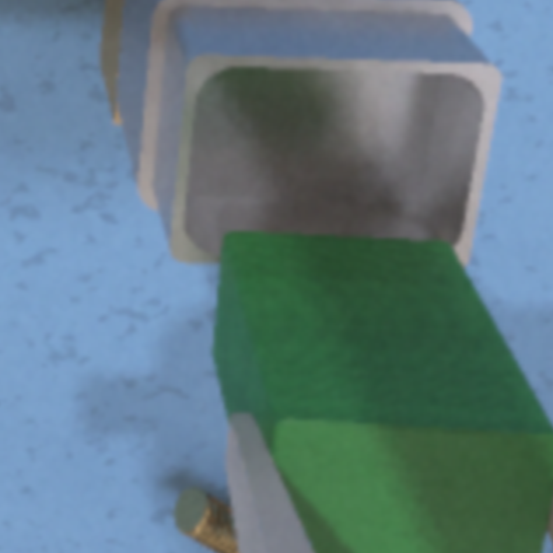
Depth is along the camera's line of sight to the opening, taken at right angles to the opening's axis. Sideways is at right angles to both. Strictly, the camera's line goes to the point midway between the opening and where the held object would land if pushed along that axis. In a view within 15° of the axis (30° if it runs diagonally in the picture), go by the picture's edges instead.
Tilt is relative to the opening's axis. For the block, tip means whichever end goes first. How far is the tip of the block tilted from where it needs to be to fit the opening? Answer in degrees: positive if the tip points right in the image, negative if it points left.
+2.1°

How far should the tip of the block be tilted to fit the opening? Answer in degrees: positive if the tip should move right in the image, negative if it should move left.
-2.1°

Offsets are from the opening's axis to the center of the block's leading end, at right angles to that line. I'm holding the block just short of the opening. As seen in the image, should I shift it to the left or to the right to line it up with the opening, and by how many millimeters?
To the right, 7.3 mm

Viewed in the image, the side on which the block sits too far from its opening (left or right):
Left

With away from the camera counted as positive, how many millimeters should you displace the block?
-14.6 mm

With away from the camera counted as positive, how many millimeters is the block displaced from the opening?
14.6 mm

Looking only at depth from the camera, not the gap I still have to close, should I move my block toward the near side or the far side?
Toward the near side.
